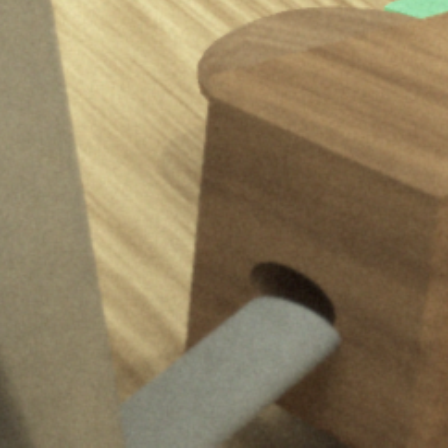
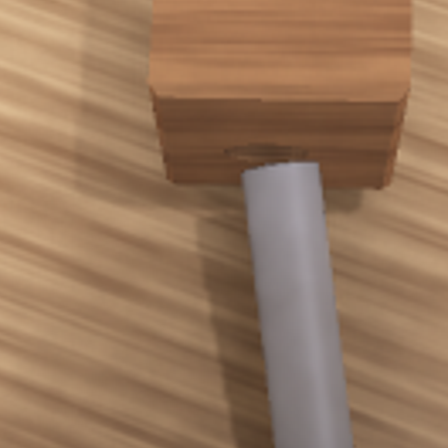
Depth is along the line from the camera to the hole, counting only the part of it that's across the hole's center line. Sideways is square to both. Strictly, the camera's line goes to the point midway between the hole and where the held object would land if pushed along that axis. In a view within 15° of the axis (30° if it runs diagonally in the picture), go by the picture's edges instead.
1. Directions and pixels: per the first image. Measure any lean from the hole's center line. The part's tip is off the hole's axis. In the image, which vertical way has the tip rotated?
Up
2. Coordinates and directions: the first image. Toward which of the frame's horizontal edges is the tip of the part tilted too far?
Toward the top edge
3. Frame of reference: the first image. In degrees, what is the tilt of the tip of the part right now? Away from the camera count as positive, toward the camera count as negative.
+2°
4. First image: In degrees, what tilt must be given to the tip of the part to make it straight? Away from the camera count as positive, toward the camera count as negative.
-2°
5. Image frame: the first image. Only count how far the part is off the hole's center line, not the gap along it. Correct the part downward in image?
No
